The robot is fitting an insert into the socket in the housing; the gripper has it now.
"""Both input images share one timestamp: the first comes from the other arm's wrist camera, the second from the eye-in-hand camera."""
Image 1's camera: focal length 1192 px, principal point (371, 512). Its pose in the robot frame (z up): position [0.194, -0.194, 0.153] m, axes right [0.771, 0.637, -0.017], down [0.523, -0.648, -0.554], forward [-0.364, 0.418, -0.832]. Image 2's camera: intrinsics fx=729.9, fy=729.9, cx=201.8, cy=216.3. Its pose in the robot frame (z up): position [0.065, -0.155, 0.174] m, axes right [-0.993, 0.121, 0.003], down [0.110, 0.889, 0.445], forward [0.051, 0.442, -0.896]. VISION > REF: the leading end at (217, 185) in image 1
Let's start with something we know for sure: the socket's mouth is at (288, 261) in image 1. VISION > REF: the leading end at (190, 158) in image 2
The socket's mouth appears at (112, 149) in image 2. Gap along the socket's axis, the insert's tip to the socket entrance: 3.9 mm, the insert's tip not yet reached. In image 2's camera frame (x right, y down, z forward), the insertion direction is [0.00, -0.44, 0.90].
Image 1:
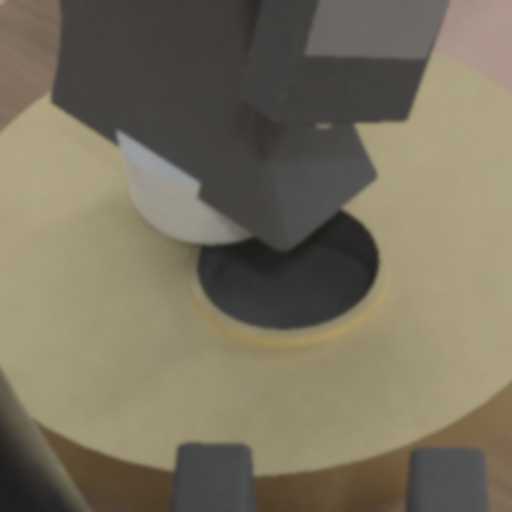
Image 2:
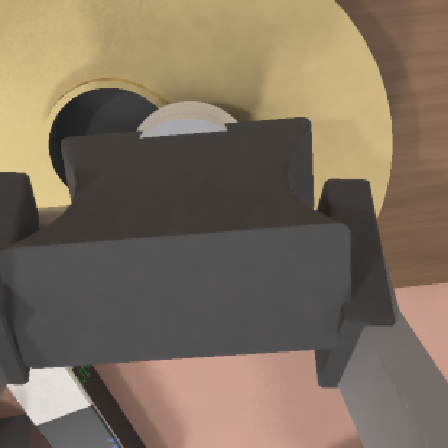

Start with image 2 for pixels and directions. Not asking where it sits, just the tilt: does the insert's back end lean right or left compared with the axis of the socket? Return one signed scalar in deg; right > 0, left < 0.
-1

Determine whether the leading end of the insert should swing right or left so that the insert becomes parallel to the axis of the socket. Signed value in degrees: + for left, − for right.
1

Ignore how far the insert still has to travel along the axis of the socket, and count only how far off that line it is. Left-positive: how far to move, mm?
18.2 mm

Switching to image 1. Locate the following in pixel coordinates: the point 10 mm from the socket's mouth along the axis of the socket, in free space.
(283, 214)

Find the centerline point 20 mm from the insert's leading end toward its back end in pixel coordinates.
(201, 83)

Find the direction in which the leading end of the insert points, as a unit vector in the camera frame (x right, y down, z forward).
[0.01, 0.54, 0.84]

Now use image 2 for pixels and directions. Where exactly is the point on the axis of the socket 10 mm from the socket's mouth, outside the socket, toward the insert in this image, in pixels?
(107, 166)

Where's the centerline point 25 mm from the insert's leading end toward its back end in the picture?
(186, 205)

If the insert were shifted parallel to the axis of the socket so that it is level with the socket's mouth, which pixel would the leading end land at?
(191, 152)

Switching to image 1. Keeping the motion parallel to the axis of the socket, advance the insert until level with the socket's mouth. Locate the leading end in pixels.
(220, 203)

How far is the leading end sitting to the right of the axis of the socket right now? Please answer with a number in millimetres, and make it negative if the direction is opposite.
-9.9

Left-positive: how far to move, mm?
-9.9 mm
